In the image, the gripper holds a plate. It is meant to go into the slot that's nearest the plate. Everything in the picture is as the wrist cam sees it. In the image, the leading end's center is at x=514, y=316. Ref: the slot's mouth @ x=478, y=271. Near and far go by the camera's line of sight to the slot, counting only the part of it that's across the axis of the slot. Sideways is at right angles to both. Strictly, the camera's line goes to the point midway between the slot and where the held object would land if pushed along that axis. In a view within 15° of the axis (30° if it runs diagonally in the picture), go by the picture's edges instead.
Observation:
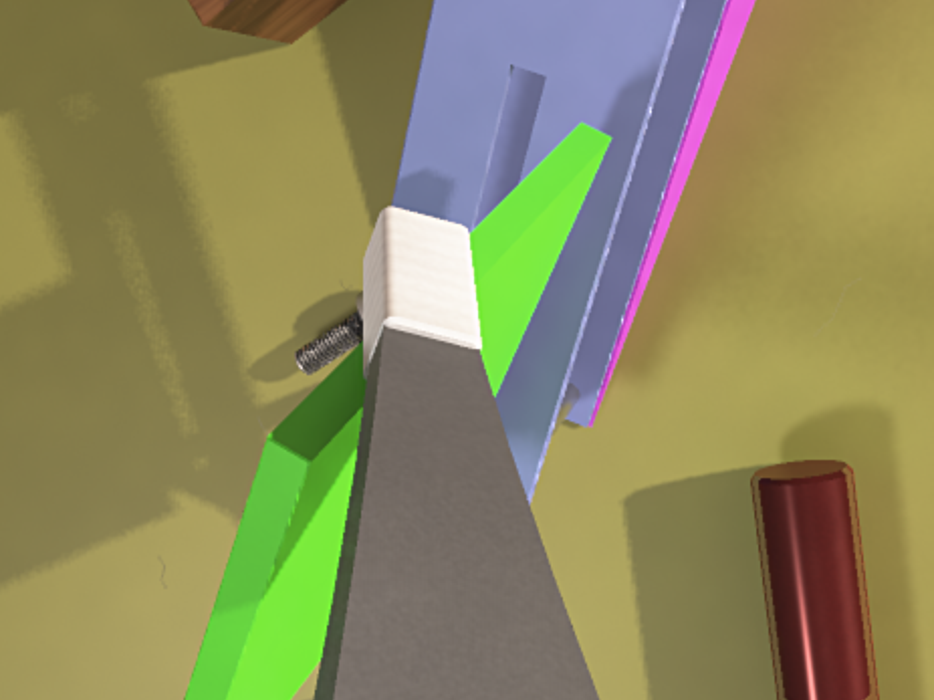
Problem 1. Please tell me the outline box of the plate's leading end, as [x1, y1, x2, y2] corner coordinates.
[435, 121, 612, 476]
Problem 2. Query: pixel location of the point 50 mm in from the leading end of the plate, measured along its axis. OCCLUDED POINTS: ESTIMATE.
x=372, y=485
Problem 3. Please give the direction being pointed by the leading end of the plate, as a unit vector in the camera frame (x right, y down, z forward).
[0.45, -0.49, 0.75]
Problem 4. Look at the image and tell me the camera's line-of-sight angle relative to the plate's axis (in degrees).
34°
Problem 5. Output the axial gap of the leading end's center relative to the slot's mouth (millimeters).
8.0 mm
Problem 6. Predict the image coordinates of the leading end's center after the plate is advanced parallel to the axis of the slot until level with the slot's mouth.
x=532, y=296
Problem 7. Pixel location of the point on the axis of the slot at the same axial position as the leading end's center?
x=459, y=290
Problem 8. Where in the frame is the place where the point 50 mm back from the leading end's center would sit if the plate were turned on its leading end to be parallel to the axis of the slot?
x=376, y=472
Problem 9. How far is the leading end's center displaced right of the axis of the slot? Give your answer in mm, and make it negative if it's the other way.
9.0
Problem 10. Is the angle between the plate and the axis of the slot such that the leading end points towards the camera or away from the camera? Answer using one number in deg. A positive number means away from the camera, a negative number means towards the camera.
-2
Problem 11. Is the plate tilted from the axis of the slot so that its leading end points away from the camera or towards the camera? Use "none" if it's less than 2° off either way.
towards
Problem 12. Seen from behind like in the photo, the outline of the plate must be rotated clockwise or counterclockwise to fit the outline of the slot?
counterclockwise
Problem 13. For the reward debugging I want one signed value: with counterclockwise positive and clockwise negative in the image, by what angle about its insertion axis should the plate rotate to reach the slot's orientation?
8°
